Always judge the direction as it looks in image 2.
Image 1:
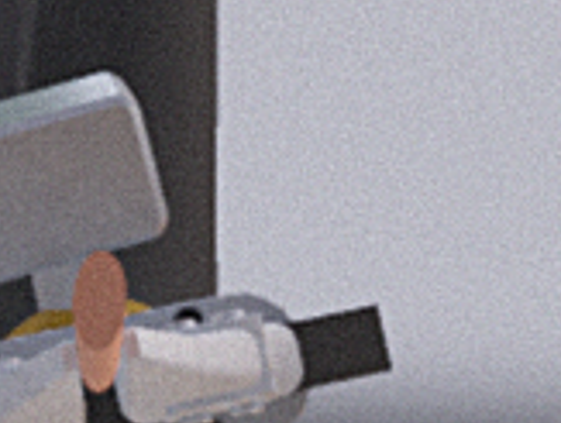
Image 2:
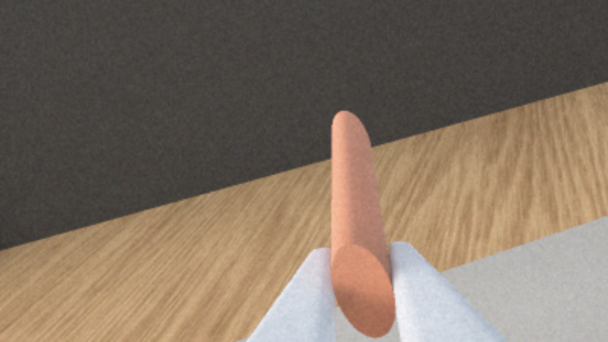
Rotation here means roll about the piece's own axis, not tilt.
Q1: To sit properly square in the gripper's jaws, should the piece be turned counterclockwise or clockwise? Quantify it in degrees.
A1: Clockwise, 14.4°
